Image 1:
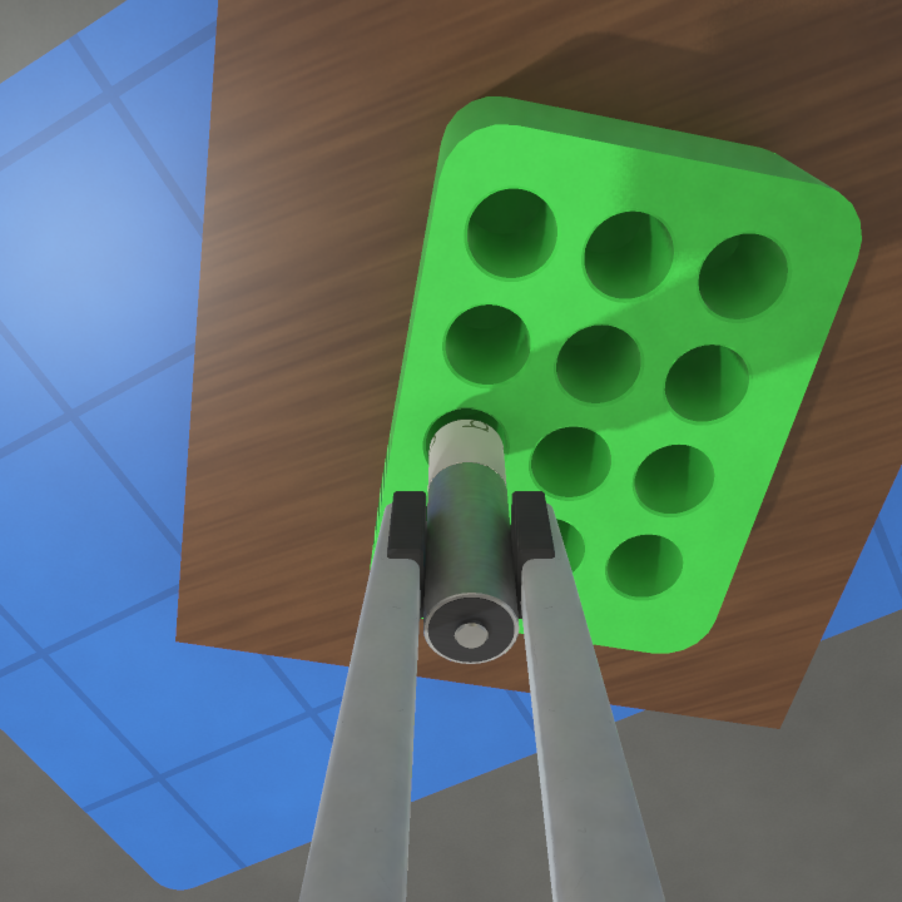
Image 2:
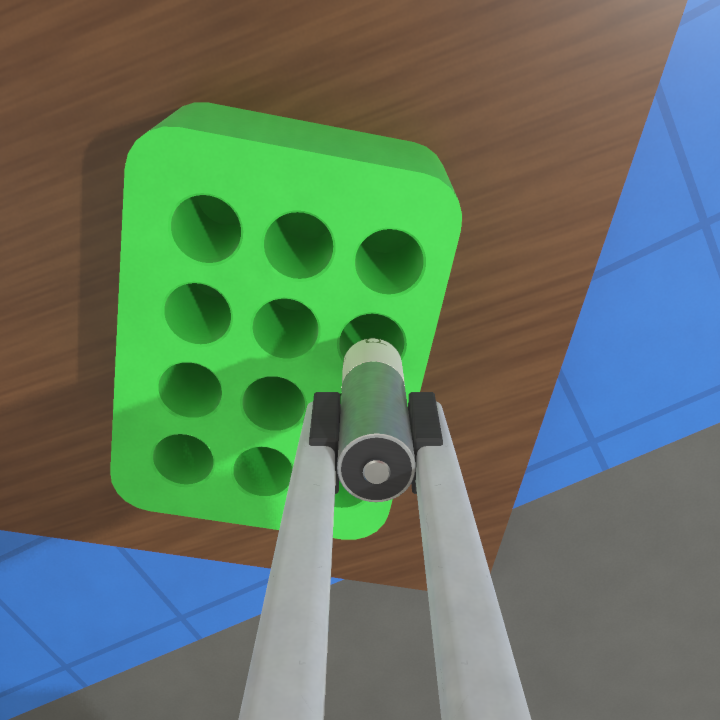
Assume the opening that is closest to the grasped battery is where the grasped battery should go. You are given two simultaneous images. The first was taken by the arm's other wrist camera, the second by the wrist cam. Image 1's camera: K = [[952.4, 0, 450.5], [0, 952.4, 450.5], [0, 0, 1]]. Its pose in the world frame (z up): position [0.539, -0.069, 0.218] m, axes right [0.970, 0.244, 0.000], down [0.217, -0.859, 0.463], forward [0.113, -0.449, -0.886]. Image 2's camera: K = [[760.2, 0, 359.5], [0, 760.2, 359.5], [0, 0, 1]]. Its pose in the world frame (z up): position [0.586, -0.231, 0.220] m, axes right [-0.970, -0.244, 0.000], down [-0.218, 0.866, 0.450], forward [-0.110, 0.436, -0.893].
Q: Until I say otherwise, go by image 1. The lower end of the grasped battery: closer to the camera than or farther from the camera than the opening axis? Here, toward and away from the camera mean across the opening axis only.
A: closer
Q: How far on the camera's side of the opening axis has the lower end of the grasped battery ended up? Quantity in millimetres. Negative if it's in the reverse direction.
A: 2.5
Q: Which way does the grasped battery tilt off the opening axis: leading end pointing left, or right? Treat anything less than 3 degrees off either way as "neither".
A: neither
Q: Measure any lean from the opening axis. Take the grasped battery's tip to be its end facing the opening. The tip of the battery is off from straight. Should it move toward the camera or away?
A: away
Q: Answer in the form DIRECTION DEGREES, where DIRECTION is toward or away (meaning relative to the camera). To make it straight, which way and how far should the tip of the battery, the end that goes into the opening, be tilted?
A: away 4.9
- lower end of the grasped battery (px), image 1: x=466, y=450
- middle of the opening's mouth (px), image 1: x=466, y=446
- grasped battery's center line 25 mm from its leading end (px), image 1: x=468, y=529
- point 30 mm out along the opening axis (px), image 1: x=468, y=526
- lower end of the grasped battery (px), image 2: x=372, y=365
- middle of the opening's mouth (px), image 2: x=371, y=344
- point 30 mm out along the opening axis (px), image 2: x=373, y=405
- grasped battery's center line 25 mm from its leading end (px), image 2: x=374, y=410
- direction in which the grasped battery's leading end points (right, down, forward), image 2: [0.00, -0.37, 0.93]
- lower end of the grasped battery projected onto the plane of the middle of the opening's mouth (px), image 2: x=372, y=353
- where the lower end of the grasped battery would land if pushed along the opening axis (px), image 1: x=465, y=435
